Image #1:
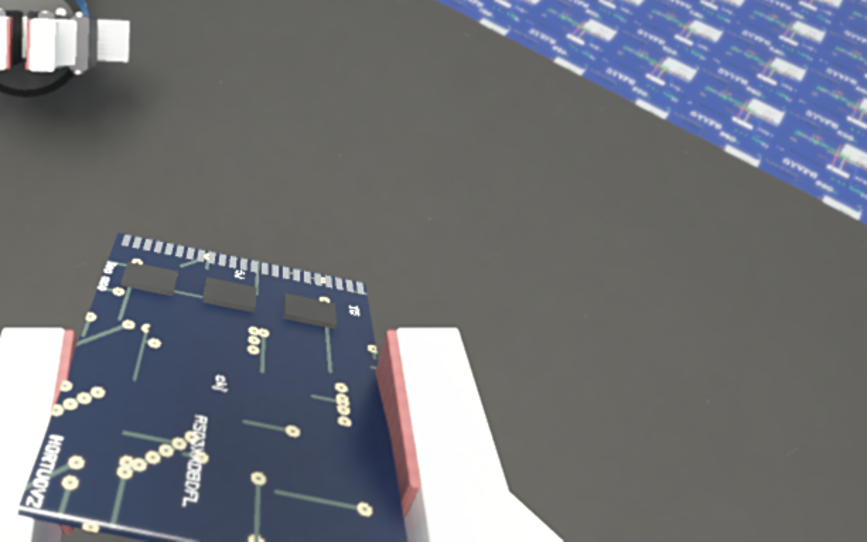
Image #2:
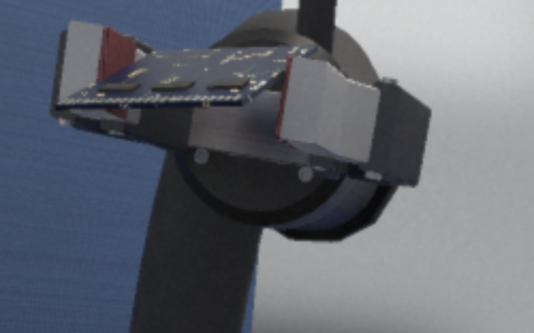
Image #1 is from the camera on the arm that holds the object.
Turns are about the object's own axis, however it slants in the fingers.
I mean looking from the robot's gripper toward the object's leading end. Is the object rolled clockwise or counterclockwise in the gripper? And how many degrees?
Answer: clockwise, 11.3°
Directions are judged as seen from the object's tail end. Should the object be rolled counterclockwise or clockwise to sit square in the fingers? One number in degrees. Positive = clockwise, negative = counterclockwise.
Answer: -11.3
